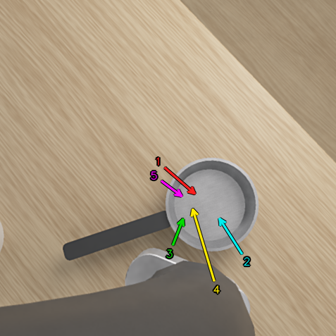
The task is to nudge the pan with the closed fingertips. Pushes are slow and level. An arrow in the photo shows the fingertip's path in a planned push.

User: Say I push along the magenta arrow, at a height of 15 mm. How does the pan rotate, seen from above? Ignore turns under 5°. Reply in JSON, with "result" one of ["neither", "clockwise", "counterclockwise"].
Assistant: {"result": "neither"}
